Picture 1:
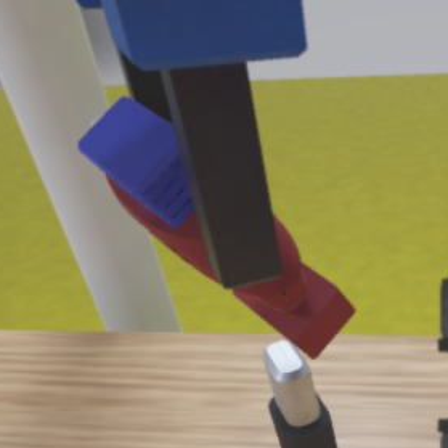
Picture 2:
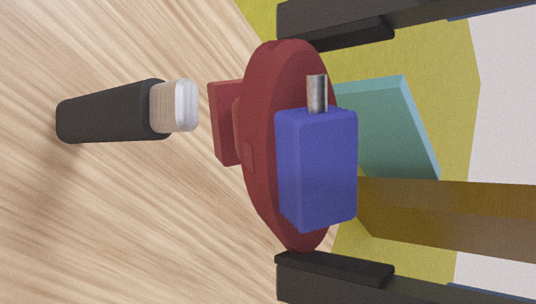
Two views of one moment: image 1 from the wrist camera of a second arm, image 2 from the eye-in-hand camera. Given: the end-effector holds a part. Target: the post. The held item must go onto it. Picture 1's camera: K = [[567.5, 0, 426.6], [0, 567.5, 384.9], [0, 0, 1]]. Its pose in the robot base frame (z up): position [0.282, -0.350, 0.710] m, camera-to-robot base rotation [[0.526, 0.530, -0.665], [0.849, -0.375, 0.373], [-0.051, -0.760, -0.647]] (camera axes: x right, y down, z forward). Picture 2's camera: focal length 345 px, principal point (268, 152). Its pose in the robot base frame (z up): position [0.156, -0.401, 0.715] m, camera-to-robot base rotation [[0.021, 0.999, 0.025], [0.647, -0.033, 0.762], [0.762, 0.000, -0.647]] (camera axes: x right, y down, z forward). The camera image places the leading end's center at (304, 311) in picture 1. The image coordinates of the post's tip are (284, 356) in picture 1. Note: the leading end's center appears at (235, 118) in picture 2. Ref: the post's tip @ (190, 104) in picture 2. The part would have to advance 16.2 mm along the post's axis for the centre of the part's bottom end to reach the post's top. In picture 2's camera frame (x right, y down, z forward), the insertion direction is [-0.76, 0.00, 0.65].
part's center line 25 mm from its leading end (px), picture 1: (255, 263)
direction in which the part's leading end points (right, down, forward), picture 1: [0.29, 0.36, 0.89]
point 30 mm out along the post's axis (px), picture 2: (247, 96)
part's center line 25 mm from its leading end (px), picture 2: (258, 132)
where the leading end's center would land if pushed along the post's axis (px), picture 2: (206, 120)
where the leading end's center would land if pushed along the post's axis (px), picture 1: (315, 357)

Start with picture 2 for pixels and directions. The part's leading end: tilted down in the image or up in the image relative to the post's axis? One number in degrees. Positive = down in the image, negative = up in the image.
-10.3

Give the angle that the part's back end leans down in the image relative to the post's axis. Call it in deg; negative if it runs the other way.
10.3

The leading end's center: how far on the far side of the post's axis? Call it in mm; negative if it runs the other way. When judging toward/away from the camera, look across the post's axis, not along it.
6.7

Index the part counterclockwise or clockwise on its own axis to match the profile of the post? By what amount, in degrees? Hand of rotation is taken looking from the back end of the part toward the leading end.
clockwise, 13.8 degrees

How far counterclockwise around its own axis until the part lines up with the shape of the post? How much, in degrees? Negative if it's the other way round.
-13.8

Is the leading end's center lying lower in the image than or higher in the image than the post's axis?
lower

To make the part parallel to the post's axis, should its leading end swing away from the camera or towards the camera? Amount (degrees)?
towards, 29.0 degrees

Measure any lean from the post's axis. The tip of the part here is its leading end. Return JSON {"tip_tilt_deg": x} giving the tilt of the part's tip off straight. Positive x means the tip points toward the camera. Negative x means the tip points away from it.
{"tip_tilt_deg": -29.0}

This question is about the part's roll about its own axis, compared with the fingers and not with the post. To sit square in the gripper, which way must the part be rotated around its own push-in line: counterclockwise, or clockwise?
It must be rotated clockwise, by 10.2 degrees.
